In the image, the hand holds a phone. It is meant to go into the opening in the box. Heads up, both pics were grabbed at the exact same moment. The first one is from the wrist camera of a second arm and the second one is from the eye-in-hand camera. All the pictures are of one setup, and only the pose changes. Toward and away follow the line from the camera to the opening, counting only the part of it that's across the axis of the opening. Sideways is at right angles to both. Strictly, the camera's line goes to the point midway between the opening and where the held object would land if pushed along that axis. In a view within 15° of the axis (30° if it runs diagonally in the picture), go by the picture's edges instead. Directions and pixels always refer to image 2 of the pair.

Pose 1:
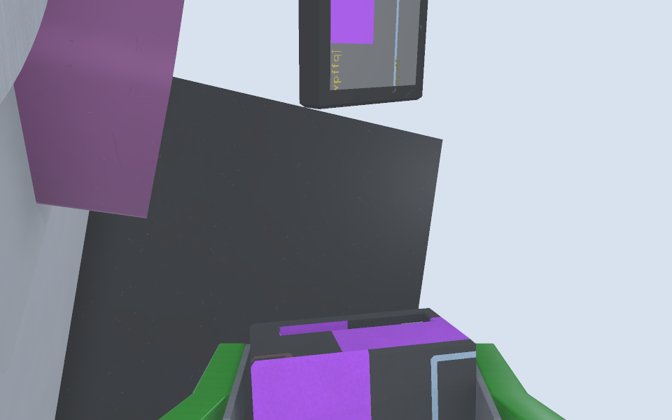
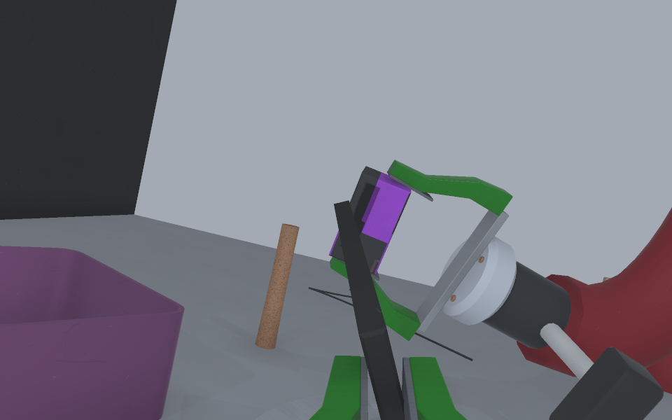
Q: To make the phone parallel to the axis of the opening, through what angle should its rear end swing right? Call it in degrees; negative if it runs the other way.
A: -13
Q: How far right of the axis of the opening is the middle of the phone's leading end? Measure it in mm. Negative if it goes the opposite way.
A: 0.8
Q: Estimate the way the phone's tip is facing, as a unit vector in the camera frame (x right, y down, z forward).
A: [-0.06, -0.30, 0.95]

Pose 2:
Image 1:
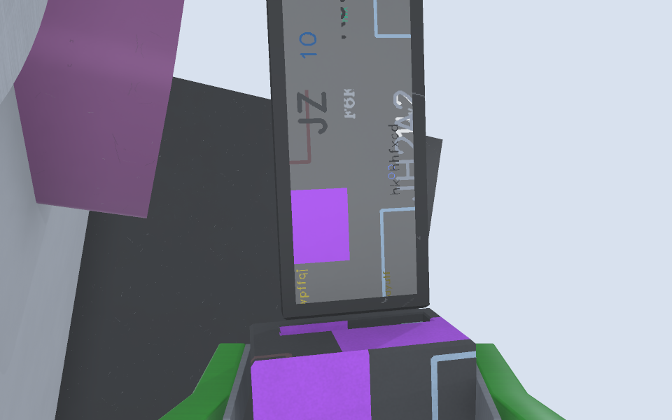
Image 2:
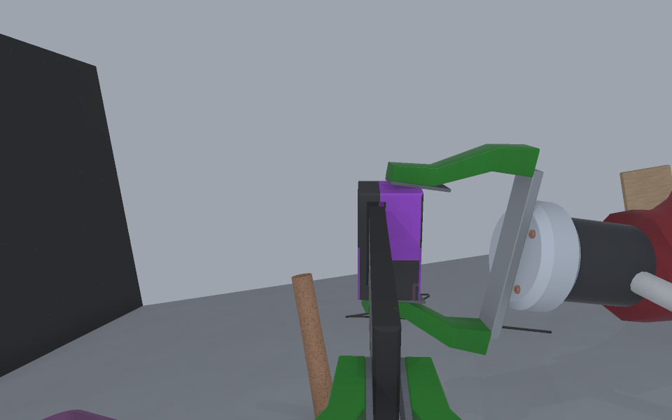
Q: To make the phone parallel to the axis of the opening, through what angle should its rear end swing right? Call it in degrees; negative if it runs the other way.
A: 0
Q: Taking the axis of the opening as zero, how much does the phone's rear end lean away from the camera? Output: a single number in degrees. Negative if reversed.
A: 0
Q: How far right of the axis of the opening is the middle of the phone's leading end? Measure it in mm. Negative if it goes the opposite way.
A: 0.0
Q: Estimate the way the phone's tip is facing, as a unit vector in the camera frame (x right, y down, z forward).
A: [0.05, -0.27, 0.96]

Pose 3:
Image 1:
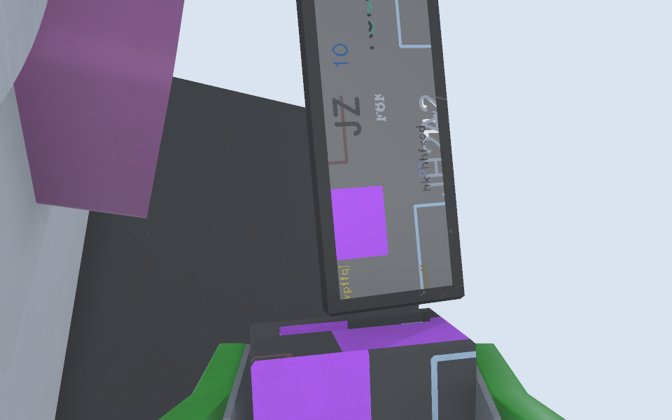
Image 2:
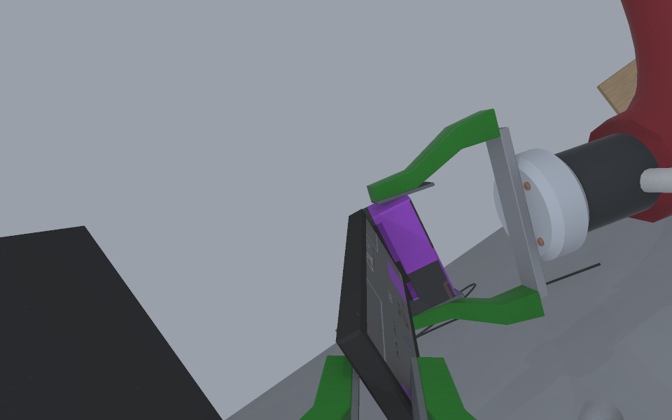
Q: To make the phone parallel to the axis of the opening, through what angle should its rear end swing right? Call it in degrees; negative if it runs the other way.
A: 6
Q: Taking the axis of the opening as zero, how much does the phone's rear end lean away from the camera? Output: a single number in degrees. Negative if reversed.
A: 2
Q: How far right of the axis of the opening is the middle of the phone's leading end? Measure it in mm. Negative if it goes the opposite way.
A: -3.8
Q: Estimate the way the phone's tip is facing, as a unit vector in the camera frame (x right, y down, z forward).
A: [0.05, -0.27, 0.96]

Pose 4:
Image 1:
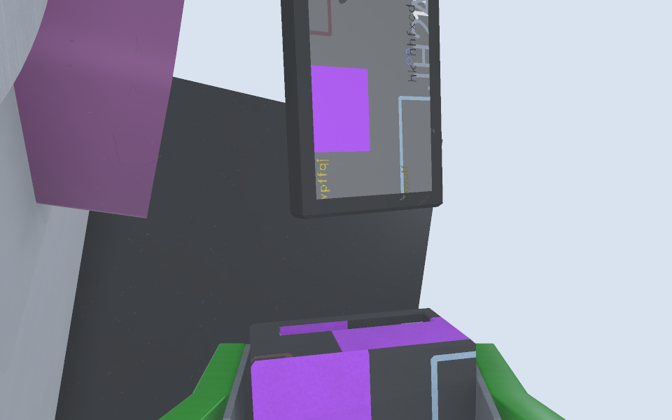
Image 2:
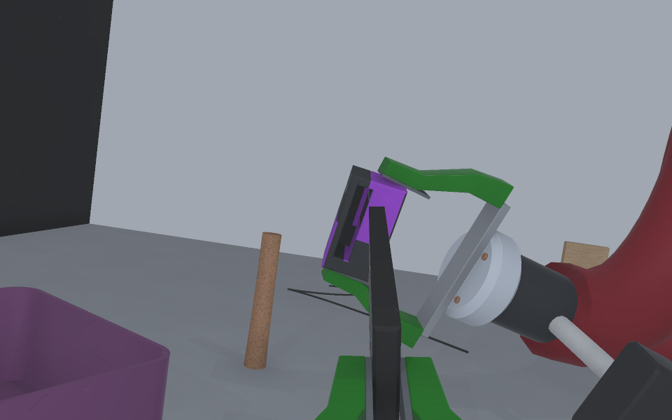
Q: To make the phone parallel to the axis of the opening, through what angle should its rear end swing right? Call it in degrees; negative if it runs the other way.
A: 0
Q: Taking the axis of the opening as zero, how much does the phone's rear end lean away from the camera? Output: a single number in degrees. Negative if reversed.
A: 0
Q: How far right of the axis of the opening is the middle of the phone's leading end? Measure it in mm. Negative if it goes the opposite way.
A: 13.4
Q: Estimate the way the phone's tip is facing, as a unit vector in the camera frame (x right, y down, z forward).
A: [0.05, -0.27, 0.96]
